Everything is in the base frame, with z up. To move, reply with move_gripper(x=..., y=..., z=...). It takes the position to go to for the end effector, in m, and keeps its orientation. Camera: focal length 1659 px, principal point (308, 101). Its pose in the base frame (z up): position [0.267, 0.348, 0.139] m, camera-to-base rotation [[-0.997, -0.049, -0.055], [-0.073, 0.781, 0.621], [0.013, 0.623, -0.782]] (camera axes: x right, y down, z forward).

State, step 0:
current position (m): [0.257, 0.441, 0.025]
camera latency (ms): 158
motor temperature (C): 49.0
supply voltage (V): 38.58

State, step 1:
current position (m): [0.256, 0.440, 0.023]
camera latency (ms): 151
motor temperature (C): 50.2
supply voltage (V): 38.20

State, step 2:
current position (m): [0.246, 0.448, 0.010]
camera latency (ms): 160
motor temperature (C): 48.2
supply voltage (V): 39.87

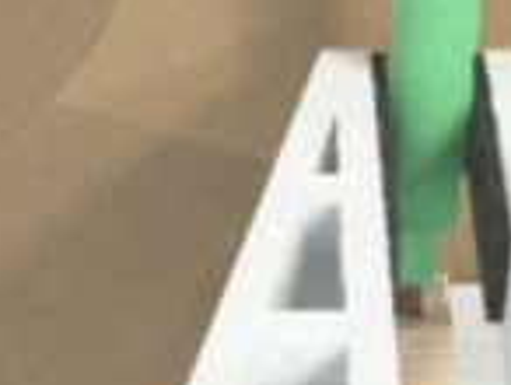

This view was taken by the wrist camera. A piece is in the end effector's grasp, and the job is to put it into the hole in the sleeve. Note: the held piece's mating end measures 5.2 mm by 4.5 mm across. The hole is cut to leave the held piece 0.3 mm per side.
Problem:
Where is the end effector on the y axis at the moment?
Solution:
0.448

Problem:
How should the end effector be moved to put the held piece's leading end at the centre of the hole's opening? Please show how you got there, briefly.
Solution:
Now at [0.246, 0.448, 0.010]
Move by [0.001, 0.003, 0.002]
x: 0.246 + 0.001 = 0.247
y: 0.448 + 0.003 = 0.451
z: 0.010 + 0.002 = 0.012
=> move_gripper(x=0.247, y=0.451, z=0.012)
